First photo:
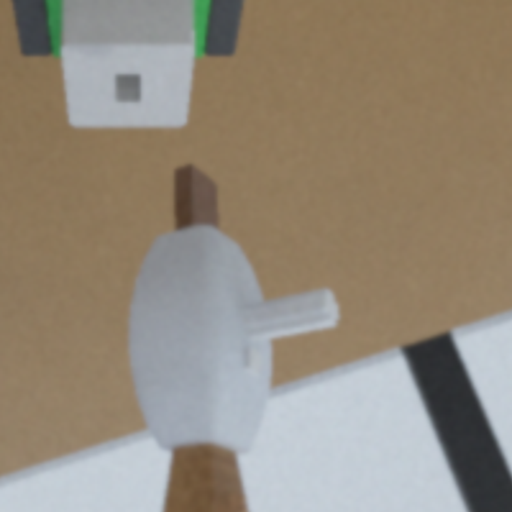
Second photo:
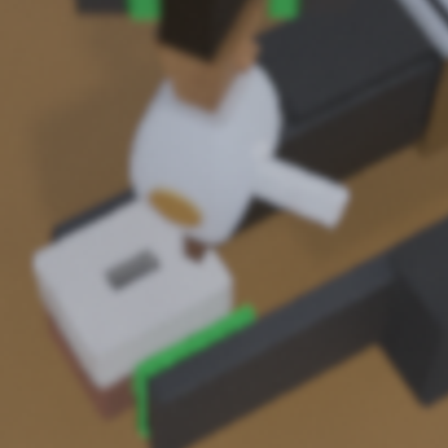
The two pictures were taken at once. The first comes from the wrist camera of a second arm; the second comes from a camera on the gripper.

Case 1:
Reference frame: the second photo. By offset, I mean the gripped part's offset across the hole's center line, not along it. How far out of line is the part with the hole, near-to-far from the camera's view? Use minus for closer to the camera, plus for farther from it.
-4.6 mm
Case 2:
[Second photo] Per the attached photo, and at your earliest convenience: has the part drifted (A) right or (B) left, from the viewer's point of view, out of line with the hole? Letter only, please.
A
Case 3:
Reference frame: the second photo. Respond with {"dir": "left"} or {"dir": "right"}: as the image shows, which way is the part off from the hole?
{"dir": "right"}
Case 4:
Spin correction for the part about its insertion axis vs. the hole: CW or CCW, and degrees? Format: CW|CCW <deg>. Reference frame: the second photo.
CW 34
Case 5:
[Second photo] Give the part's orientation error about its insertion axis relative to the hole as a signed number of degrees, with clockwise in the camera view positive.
-34°
